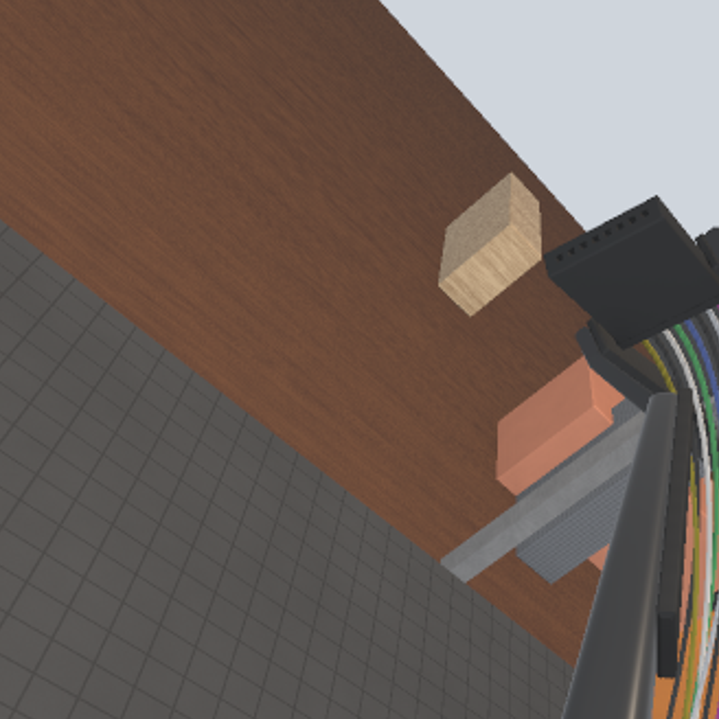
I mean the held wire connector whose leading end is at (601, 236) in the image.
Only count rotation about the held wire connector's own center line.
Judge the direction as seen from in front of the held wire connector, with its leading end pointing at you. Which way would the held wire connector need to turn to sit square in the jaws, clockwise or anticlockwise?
anticlockwise
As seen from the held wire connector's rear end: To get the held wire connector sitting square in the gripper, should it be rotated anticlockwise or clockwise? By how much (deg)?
11° clockwise
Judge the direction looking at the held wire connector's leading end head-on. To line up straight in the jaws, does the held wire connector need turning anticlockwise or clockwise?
anticlockwise
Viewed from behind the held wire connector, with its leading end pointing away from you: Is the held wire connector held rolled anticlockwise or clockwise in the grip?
anticlockwise
